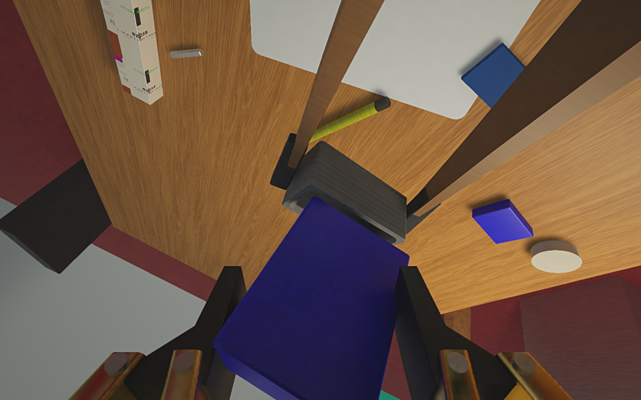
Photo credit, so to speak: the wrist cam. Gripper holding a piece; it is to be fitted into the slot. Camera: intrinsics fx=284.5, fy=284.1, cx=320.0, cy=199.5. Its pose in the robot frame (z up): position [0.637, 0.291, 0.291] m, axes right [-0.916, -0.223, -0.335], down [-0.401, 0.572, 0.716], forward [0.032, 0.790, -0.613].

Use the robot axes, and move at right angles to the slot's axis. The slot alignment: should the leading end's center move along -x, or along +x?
+x
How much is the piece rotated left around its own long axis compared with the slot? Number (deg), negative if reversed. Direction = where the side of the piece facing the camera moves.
15.9
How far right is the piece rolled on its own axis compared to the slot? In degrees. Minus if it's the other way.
-15.9
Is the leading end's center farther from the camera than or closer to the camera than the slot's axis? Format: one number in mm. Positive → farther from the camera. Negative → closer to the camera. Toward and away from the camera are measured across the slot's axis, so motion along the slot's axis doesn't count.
-4.7
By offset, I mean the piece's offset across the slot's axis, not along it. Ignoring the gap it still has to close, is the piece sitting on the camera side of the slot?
Yes
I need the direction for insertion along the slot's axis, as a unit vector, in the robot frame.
[0.16, -0.06, -0.99]
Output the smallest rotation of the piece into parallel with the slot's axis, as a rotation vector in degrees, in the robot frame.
[-11, -14, -1]
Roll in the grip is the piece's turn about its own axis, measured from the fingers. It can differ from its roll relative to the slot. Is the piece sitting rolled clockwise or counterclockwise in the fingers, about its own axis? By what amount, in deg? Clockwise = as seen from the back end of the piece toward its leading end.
Clockwise, 23.9 deg
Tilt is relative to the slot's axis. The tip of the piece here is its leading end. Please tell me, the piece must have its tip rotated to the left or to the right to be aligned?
To the left.
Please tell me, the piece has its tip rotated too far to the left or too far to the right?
Too far to the right.
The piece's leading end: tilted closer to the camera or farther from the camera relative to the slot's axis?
Farther
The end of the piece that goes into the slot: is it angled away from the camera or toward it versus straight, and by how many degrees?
Away from the camera, 14.1°
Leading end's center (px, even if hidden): [354, 234]
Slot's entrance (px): [344, 223]
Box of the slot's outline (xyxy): [291, 191, 394, 248]
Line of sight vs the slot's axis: 59.4 deg
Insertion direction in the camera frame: [0.20, -0.80, 0.56]
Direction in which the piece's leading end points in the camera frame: [0.38, -0.59, 0.71]
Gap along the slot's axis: 7.0 mm
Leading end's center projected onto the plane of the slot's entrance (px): [356, 220]
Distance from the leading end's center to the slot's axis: 6.7 mm
